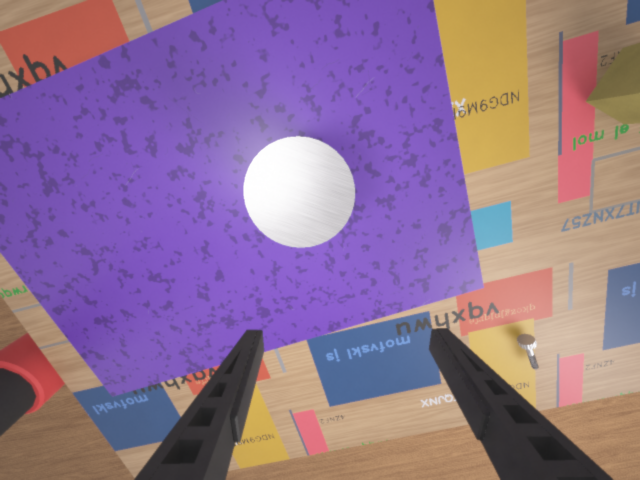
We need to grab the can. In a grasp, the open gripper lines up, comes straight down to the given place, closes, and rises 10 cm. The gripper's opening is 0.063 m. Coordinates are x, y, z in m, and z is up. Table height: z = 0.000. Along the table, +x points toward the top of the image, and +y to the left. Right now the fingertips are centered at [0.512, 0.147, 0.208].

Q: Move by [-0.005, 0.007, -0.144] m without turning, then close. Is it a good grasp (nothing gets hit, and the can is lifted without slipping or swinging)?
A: No

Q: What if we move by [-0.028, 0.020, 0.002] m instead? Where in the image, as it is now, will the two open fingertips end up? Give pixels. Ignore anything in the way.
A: [218, 401] and [374, 399]

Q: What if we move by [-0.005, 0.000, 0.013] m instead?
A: [257, 377] and [442, 375]

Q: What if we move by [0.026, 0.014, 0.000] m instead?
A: [219, 277] and [399, 276]

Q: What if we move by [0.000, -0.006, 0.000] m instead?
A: [279, 340] and [445, 338]
